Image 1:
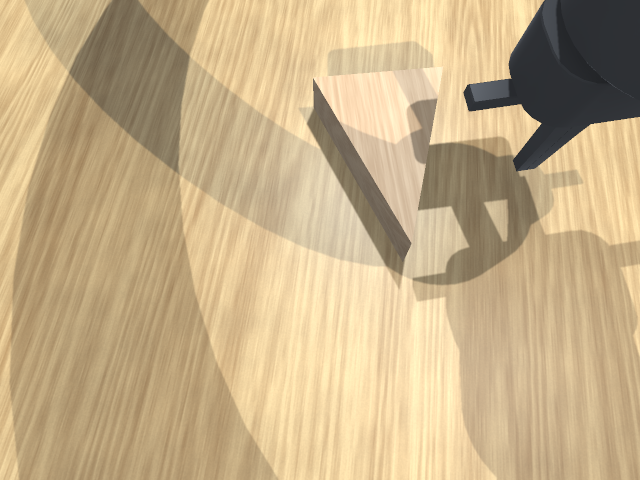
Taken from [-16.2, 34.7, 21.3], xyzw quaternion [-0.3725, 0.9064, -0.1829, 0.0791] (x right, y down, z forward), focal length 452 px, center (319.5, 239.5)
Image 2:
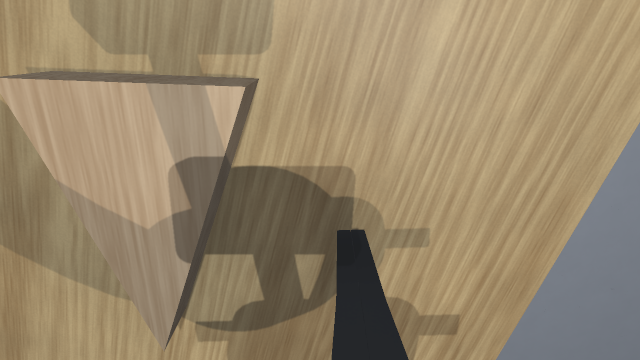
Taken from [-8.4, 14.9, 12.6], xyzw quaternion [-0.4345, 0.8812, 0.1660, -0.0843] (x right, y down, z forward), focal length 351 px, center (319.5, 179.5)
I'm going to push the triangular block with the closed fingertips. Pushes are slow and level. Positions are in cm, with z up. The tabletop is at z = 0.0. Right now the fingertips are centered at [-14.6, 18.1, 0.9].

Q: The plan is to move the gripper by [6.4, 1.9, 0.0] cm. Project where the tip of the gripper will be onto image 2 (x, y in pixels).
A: [194, 135]

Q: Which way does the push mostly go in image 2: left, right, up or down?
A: left

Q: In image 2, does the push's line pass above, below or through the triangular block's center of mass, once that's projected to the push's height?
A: Above it

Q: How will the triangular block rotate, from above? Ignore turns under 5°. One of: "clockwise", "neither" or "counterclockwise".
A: counterclockwise
